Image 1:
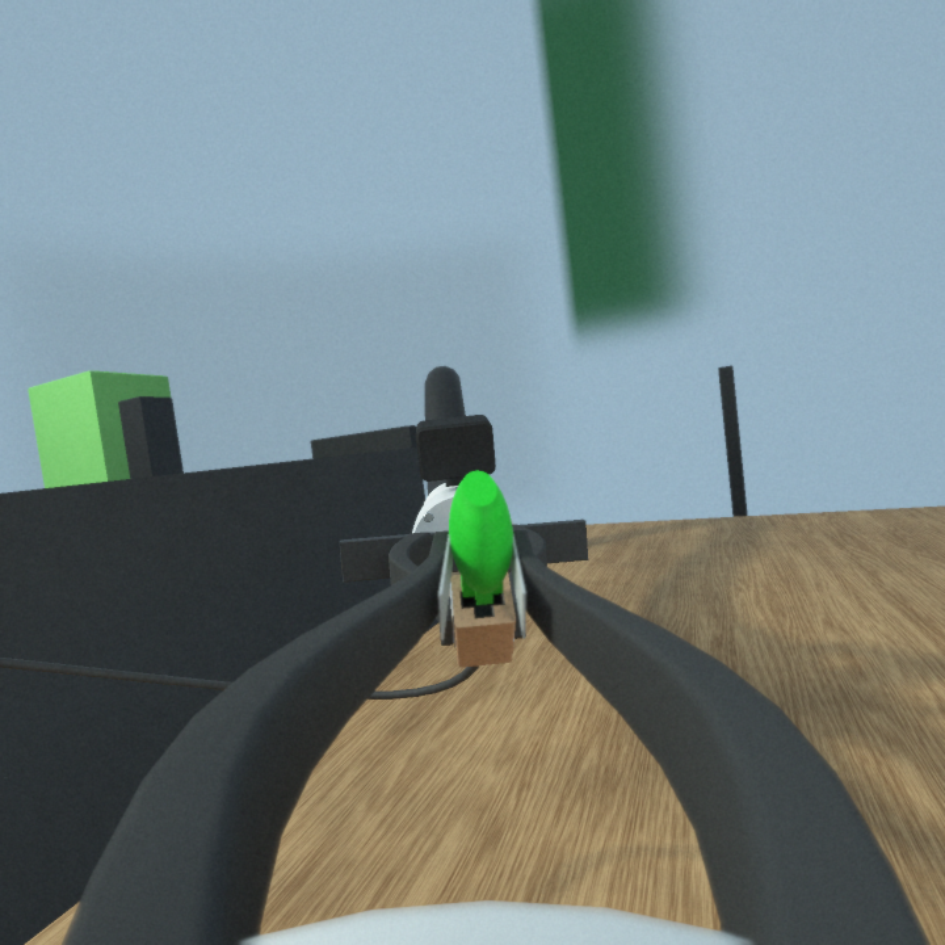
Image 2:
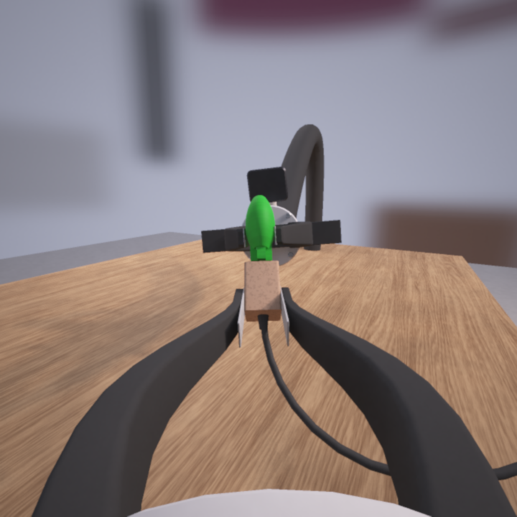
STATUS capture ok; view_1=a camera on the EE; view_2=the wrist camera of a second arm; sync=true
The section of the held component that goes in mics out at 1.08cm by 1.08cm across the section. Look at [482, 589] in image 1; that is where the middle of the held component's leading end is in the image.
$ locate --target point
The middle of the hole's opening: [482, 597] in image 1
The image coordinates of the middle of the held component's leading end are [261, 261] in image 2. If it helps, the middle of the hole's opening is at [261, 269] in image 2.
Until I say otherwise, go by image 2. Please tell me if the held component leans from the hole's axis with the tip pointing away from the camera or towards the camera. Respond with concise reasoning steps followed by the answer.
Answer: Tip at [261, 261]
30 mm back along its center line: [259, 208]
If it were straight, that would be at [259, 214]
The difference has a component of 6.5 px towards the camera
At about 1.16 px/mm, that's 6.5 / 1.16 = 5.6 mm
Its tail end leans asin(5.6 / 30) = 11° that way, so its tip points away from the camera
So: Away

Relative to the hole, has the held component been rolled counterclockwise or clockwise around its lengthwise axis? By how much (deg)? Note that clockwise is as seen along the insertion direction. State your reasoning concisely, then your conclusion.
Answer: Across its tip, its midline runs from [251, 261] to [271, 261]
Matched to the hole, that would run from [251, 262] to [271, 261]
So it's rolled about 1° counterclockwise
So: Counterclockwise, 1°

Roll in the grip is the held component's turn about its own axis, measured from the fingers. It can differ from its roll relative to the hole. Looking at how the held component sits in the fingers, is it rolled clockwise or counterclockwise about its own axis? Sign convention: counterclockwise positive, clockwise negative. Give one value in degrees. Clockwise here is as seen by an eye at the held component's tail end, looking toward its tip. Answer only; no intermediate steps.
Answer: +7

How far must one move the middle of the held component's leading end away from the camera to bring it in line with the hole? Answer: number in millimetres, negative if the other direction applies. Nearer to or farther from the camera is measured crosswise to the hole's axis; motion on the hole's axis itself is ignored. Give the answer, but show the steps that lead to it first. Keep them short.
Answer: Image 2: tip at [261, 261], hole at [261, 269]
Image 1: tip at [482, 589], hole at [482, 597]
Let g be the gap along the axis, d the offset away from image 2's camera, and s the offset to the right in image 2
s ≈ 0.0 mm
In image 2 it looks 3.7 mm out along the axis: 0.89 g - 0.46 d = 3.7
In image 1 it looks 2.2 mm out along the axis: 0.51 g - 0.85 d - 0.09 s = 2.2
Solving: g = 4.1 mm, d = -0.1 mm
So: +0.1
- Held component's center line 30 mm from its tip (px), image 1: [479, 501]
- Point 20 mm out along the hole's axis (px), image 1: [482, 555]
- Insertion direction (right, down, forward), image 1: [0.02, 0.70, 0.72]
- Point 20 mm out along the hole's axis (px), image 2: [260, 235]
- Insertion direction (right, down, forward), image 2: [0.02, 0.87, -0.49]
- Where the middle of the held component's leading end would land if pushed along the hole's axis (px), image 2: [261, 269]
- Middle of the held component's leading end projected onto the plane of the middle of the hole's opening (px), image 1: [482, 597]
